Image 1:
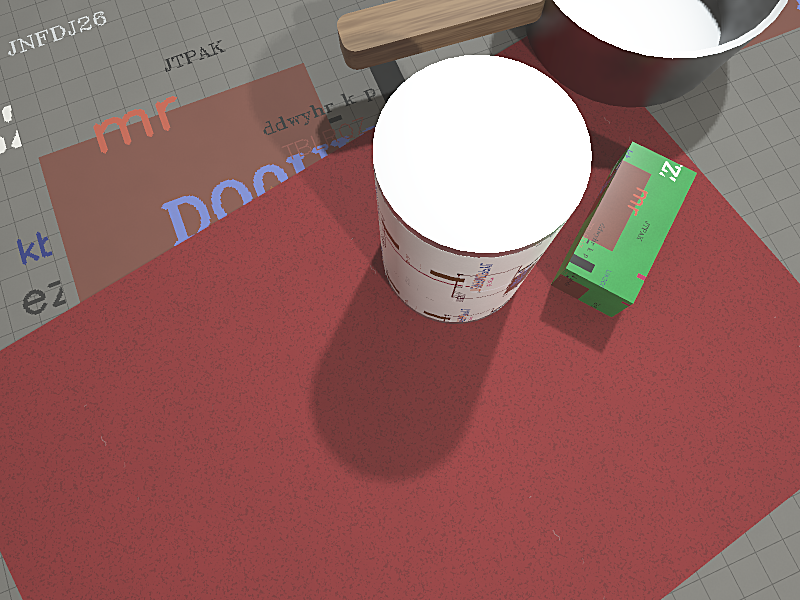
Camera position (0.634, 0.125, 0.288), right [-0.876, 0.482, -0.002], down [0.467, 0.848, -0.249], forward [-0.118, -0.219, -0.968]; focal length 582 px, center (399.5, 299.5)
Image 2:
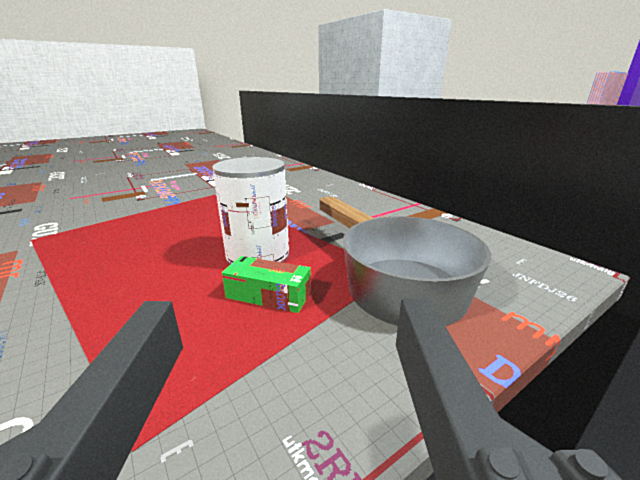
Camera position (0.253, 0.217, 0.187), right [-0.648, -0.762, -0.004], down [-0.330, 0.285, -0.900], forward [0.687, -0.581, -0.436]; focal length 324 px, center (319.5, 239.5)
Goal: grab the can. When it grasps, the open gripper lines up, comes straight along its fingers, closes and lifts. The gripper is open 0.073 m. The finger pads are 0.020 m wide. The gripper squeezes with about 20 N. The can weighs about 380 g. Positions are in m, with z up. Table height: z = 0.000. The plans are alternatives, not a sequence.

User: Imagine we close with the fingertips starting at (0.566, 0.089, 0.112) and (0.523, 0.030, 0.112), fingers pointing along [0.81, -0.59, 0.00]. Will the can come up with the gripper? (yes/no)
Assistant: no

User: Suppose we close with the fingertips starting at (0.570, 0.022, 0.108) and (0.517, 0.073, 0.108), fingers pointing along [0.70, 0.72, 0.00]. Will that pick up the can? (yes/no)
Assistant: no
